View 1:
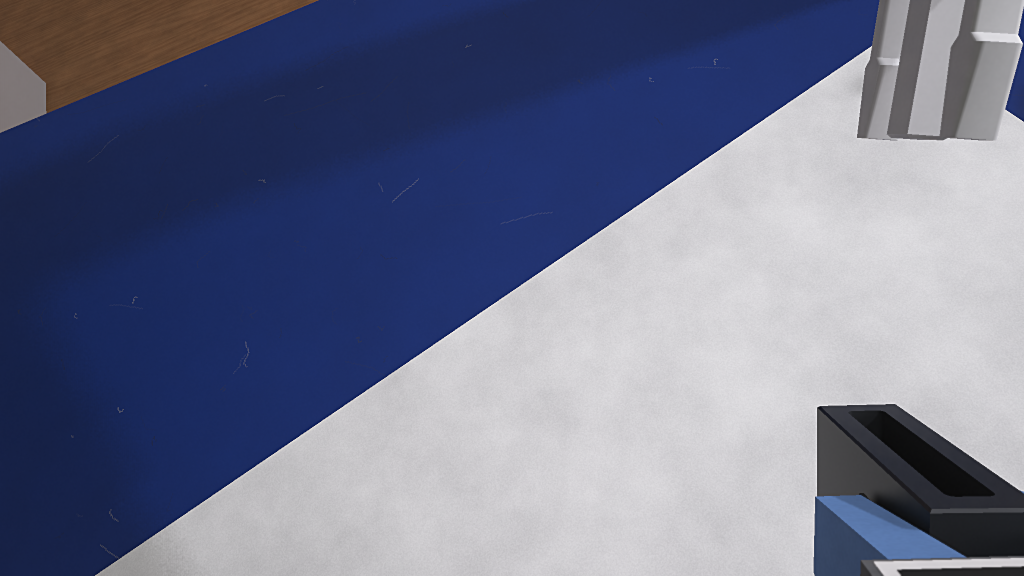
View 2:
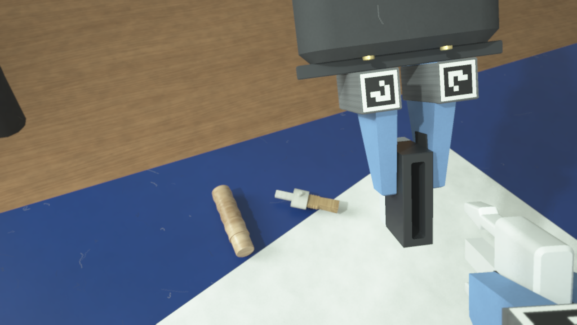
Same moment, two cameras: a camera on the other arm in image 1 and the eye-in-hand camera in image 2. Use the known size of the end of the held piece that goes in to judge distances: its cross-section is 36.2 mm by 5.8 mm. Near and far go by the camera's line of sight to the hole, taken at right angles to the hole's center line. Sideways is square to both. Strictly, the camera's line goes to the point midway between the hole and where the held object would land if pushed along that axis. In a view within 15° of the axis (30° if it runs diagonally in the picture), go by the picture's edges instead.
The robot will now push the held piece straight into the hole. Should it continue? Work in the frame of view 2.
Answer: Not yet. Swing the held piece's back end 8° right and 3° down in the image, pivoting on its leading end. Then guide it straight in.
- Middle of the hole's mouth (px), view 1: x=910, y=446
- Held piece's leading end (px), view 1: x=916, y=139
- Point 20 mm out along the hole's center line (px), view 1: x=912, y=320
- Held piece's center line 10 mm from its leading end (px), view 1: x=929, y=68
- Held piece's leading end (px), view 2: x=473, y=247
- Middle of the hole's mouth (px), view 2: x=418, y=201
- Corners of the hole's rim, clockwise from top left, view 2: x=411, y=162, x=425, y=161, x=425, y=238, x=411, y=239
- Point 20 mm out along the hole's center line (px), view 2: x=438, y=217
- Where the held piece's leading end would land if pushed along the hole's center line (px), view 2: x=418, y=201
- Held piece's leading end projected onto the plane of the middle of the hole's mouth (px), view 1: x=910, y=446
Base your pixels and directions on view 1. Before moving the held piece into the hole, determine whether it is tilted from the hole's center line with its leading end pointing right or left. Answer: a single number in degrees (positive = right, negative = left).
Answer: -8
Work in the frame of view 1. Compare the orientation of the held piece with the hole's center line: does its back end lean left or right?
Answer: Right
